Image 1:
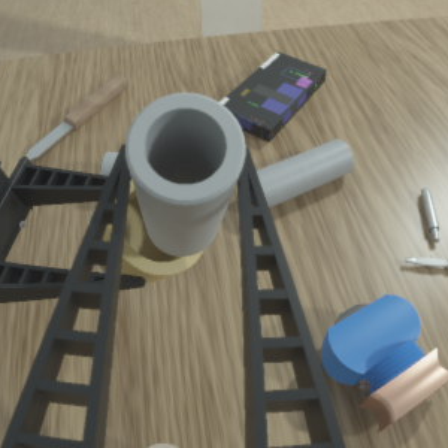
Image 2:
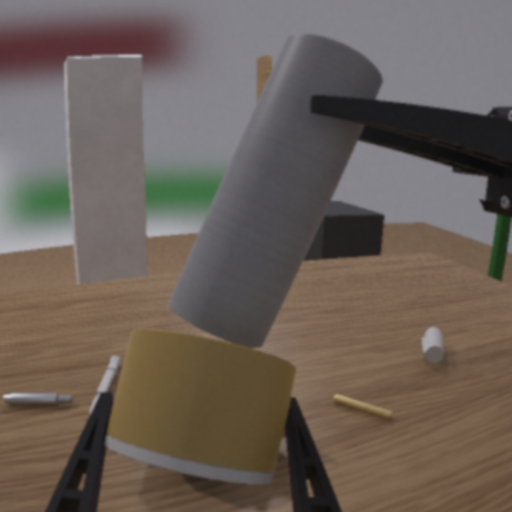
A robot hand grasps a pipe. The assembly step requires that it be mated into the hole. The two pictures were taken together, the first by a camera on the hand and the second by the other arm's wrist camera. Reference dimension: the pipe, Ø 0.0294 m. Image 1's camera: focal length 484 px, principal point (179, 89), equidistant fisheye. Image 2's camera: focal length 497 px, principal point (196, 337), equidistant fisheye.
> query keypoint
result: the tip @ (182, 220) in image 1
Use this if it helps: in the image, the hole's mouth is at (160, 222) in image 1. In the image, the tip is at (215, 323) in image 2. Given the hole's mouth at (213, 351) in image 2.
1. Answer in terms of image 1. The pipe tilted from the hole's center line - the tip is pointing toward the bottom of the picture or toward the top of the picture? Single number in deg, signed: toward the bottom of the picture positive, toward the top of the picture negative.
-4
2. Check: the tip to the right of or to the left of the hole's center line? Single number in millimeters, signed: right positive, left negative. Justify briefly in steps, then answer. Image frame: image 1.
Tip at (182, 220), hole at (160, 222)
Gap along the axis ≈ 8.6 mm
Pushed straight in, it lands at (173, 226)
Its miss has a component of 13.2 px right
Scale that way ≈ 2.23 px/mm
Offset = 13.2 / 2.23 = 5.9 mm
Answer: 5.9
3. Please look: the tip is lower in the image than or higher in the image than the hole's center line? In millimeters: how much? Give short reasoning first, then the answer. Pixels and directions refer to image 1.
Tip at (182, 220), hole at (160, 222)
Gap along the axis ≈ 8.6 mm
Pushed straight in, it lands at (173, 226)
Its miss has a component of 2.3 px toward the bottom of the picture
Scale that way ≈ 2.29 px/mm
Offset = 2.3 / 2.29 = 1.0 mm
Answer: lower, 1.0 mm
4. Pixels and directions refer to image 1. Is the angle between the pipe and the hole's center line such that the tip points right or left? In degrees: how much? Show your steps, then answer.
Tip at (182, 220)
50 mm back along its center line: (183, 185)
If it were straight, that would be at (250, 180)
The difference has a component of 60.4 px left
At about 2.84 px/mm, that's 60.4 / 2.84 = 21.3 mm
Its rear end leans asin(21.3 / 50) = 25° that way, so its tip points right
Answer: right, 25 degrees
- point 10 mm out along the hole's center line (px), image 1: (170, 215)
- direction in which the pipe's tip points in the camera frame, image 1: [0.00, 0.47, 0.88]
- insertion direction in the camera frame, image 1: [-0.43, 0.48, 0.77]
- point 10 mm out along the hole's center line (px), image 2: (221, 315)
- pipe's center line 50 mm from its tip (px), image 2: (289, 161)
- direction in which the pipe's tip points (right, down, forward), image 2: [-0.40, 0.88, 0.25]
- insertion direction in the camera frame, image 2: [-0.22, 0.96, -0.14]
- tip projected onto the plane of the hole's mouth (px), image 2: (209, 352)
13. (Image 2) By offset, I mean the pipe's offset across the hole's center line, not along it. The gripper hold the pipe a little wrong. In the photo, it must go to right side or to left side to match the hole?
Right side
